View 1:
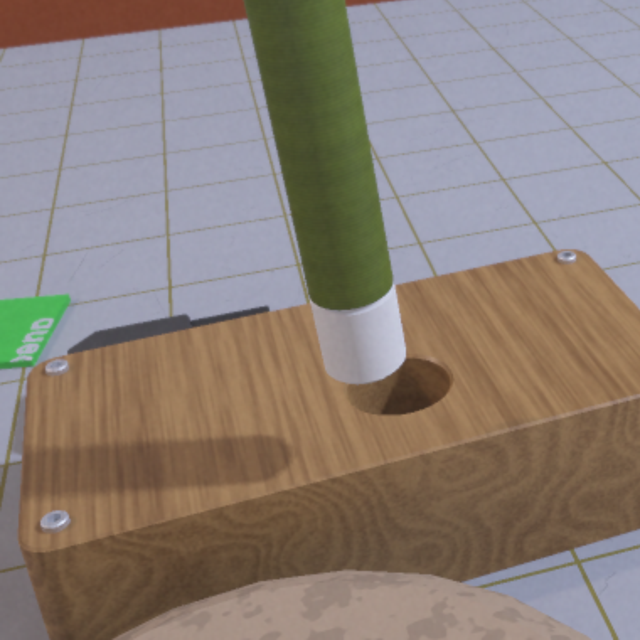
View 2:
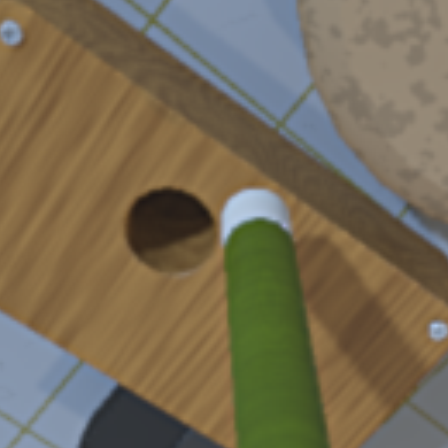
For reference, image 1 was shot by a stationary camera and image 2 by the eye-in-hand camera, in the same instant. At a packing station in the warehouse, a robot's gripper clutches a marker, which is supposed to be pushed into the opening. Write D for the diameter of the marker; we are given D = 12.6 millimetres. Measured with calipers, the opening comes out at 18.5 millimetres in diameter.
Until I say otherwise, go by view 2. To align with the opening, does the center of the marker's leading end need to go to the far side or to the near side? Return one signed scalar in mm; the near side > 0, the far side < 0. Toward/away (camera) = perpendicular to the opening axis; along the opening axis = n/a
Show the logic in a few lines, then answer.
View 2: leading end at (255, 219), opening at (170, 233)
View 1: leading end at (366, 362), opening at (398, 383)
Let g be the gap along the axis, d the offset away from view 2's camera, and s the offset to the right in view 2
s ≈ 15.7 mm
In view 2 it looks -6.2 mm out along the axis: 0.42 g + 0.91 d - 0.07 s = -6.2
In view 1 it looks 3.7 mm out along the axis: 0.84 g + 0.44 d - 0.32 s = 3.7
Solving: g = 17.6 mm, d = -13.7 mm
Final answer: -13.7

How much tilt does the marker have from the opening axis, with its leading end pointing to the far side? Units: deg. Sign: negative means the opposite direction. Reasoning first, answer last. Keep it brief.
Leading end at (255, 219)
50 mm back along its center line: (271, 347)
If it were straight, that would be at (243, 351)
The difference has a component of 8.0 px to the near side
At about 5.76 px/mm, that's 8.0 / 5.76 = 1.4 mm
Its rear end leans asin(1.4 / 50) = 2° that way, so its leading end points to the far side
Final answer: 2

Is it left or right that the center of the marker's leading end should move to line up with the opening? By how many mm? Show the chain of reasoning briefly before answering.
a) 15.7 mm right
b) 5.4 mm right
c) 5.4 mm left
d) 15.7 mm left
Leading end at (255, 219), opening at (170, 233)
Gap along the axis ≈ 17.8 mm
Pushed straight in, it lands at (258, 182)
Its miss has a component of 79.5 px right
Scale that way ≈ 5.05 px/mm
Offset = 79.5 / 5.05 = 15.7 mm
Final answer: d

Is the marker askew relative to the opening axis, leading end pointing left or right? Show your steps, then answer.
Leading end at (255, 219)
50 mm back along its center line: (271, 347)
If it were straight, that would be at (243, 351)
The difference has a component of 26.2 px right
At about 6.55 px/mm, that's 26.2 / 6.55 = 4.0 mm
Its rear end leans asin(4.0 / 50) = 5° that way, so its leading end points left
Final answer: Left
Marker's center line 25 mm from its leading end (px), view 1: (338, 223)
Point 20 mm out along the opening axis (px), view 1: (386, 284)
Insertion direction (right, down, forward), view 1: [0.05, 0.89, 0.44]
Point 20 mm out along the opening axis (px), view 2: (160, 276)
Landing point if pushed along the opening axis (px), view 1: (378, 456)
